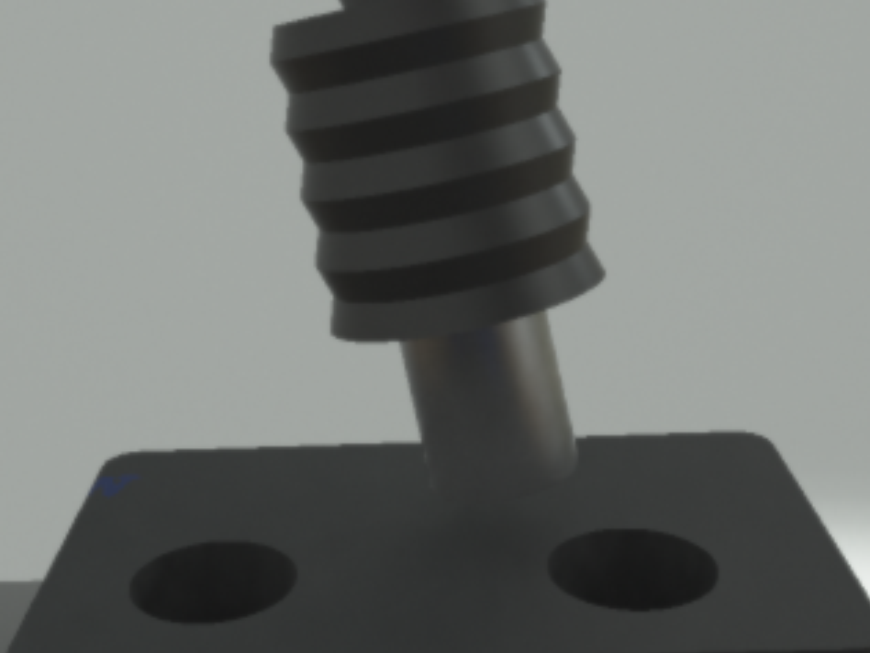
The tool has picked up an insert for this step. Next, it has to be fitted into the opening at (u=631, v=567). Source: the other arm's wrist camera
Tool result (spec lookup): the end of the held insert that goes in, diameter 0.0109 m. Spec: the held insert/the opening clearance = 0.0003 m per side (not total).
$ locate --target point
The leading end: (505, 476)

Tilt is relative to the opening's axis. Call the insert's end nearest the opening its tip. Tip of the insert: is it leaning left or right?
Right.
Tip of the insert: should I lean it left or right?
Left.
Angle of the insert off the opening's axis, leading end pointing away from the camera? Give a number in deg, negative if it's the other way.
-5
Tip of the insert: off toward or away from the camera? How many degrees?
Toward, 5°
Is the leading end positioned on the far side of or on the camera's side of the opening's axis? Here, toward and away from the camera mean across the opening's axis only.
far side
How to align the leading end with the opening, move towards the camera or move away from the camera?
towards
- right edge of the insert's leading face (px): (576, 463)
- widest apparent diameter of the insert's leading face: 142 px
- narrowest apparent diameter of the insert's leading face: 47 px
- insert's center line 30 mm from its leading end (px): (416, 70)
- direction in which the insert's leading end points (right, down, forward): [0.22, 0.98, 0.03]
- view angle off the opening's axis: 63 degrees
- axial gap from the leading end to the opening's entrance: 3 mm
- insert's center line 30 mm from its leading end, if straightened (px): (491, 64)
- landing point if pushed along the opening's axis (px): (507, 521)
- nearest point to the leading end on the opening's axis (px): (630, 518)
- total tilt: 12 degrees
